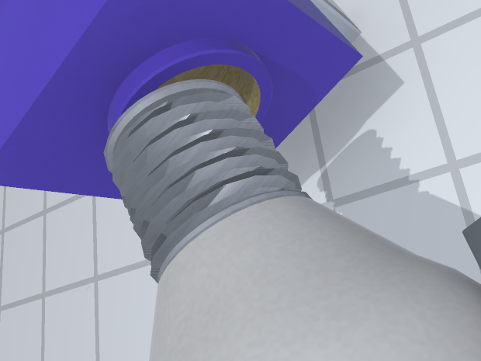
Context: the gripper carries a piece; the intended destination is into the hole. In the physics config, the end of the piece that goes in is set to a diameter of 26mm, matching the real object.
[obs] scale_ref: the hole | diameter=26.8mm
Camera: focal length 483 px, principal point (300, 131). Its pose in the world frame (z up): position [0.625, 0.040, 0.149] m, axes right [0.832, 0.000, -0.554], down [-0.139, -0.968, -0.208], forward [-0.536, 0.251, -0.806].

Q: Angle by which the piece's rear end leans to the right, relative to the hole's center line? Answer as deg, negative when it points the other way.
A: 0

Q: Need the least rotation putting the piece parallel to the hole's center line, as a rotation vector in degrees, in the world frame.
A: [0, 0, 0]

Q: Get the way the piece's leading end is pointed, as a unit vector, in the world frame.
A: [-0.60, 0.80, 0.00]

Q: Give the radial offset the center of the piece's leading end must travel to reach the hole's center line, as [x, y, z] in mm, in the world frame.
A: [-0.1, -0.1, -8.9]

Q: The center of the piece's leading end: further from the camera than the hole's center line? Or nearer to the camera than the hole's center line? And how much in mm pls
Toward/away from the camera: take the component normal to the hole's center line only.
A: 8 mm nearer

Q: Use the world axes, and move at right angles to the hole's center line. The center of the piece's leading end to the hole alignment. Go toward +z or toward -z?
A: -z
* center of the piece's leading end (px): (178, 132)
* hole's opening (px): (199, 118)
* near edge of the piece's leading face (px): (153, 91)
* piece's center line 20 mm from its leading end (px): (227, 222)
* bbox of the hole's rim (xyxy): [131, 64, 260, 165]
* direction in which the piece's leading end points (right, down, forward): [-0.50, -0.69, 0.52]
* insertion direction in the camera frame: [-0.50, -0.69, 0.52]
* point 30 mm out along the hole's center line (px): (271, 241)
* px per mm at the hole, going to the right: 5.2
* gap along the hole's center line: 7 mm
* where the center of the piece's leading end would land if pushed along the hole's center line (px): (164, 107)
